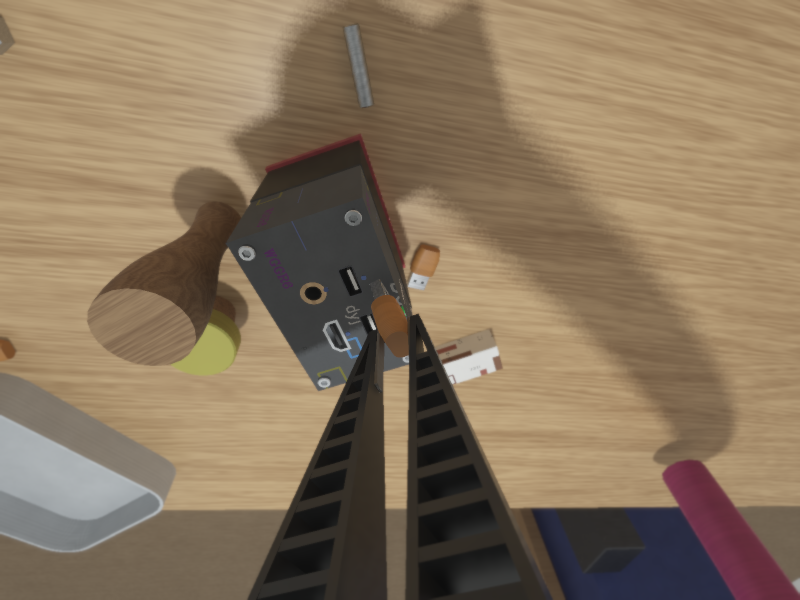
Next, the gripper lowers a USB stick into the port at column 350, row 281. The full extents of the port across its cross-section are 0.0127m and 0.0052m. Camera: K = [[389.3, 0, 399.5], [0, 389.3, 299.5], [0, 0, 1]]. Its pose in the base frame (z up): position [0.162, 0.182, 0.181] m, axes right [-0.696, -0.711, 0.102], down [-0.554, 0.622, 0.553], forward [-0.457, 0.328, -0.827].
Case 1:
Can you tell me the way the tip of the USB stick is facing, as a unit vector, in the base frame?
[0.18, 0.04, -0.98]
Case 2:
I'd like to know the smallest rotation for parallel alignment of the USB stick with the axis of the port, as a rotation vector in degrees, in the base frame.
[-2, 10, 0]
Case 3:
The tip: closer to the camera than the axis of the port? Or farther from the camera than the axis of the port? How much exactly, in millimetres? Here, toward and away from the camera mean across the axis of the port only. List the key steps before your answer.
Tip at (380, 291), port at (350, 281)
Gap along the axis ≈ 2.2 mm
Pushed straight in, it lands at (380, 288)
Its miss has a component of 8.2 px farther from the camera
Scale that way ≈ 2.16 px/mm
Offset = 8.2 / 2.16 = 3.8 mm
Answer: farther, 3.8 mm
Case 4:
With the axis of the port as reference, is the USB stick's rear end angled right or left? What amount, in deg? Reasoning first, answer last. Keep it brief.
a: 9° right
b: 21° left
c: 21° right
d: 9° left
Tip at (380, 291)
30 mm back along its center line: (400, 344)
If it were straight, that would be at (386, 339)
The difference has a component of 13.9 px right
At about 2.98 px/mm, that's 13.9 / 2.98 = 4.7 mm
Its rear end leans asin(4.7 / 30) = 9° that way, so its tip points left
Answer: a
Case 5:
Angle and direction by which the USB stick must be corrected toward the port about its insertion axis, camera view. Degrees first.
8° clockwise
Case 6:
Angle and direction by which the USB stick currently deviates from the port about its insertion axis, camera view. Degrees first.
8° counterclockwise
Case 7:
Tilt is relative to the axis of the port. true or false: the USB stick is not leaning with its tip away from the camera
true
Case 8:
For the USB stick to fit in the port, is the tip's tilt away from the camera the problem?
No
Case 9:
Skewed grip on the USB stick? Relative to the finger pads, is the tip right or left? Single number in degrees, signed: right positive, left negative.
-10
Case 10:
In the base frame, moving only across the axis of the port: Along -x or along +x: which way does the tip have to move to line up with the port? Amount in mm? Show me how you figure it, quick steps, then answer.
Move right ≈ -11.6 mm, along [-0.70, -0.71, 0.00]
Move farther from the camera ≈ -3.8 mm, along [-0.71, 0.70, 0.00]
x: -11.6 × -0.7 + -3.8 × -0.71 = 10.8 mm
Answer: +x, 10.8 mm
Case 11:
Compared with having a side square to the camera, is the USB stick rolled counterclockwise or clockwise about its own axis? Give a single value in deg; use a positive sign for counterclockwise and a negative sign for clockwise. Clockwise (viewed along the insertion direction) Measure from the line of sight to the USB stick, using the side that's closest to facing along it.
+10
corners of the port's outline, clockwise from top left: (338, 270), (351, 266), (362, 292), (350, 296)
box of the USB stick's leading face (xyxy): [369, 278, 391, 303]
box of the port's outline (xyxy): [338, 266, 362, 296]
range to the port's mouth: 15.4 cm
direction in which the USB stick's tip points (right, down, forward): [-0.25, -0.62, 0.75]
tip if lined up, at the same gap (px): (350, 284)
